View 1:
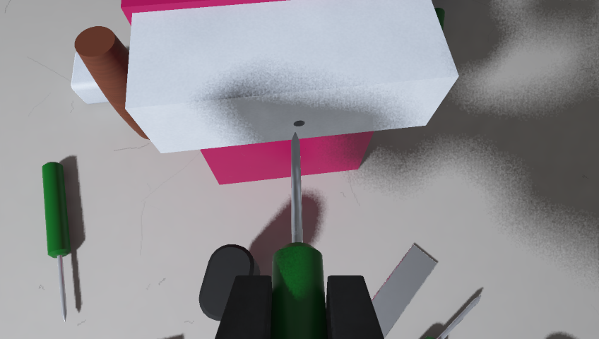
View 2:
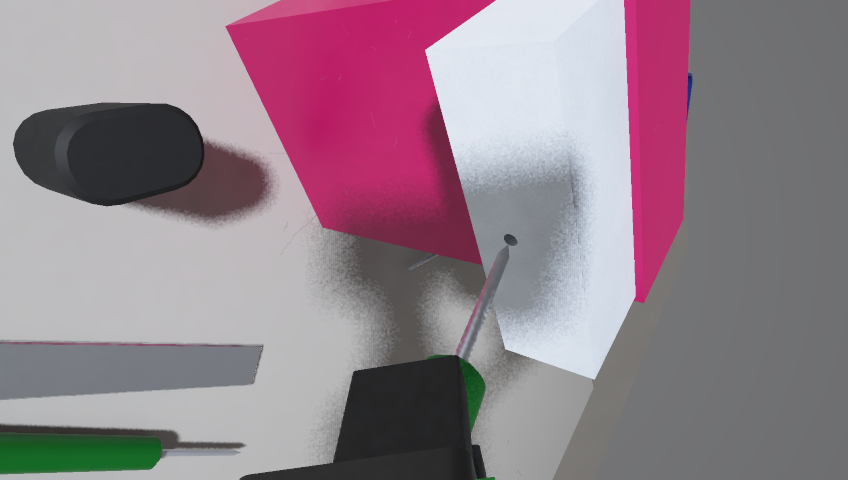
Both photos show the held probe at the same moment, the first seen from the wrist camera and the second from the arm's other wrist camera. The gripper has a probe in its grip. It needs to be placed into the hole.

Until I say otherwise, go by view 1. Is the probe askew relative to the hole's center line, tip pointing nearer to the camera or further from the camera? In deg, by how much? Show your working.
If it were straight, the probe would be seen about 61° from end-on
It's seen about 46° from end-on
Its tail end leans 61 - 46 = 15° nearer to the camera, so its tip points further from the camera
Answer: further, 15°
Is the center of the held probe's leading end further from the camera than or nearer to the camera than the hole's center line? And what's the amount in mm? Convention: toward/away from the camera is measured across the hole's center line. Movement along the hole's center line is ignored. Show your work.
View 1: tip at (295, 132), hole at (299, 123)
View 2: tip at (507, 245), hole at (510, 240)
Let g be the gap along the axis, d the offset away from view 1's camera, and s the offset to the right in view 1
s ≈ -1.6 mm
In view 1 it looks 2.5 mm out along the axis: 0.87 g + 0.5 d = 2.5
In view 2 it looks 0.2 mm across the axis (right is positive): -0.75 d + 0.66 s = 0.2
Solving: g = 3.8 mm, d = -1.7 mm
Answer: nearer, 1.7 mm
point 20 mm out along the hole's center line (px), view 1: (307, 182)
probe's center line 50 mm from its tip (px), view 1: (298, 296)
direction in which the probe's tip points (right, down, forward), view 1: [-0.02, -0.78, 0.62]
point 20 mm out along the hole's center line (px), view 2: (467, 296)
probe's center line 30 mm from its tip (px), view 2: (470, 335)
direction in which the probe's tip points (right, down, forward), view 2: [0.36, -0.55, 0.76]
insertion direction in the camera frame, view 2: [0.56, -0.61, 0.56]
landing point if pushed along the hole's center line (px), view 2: (515, 235)
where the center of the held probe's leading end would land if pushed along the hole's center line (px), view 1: (293, 121)
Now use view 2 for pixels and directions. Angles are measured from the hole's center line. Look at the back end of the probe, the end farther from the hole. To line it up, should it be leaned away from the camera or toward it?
Away
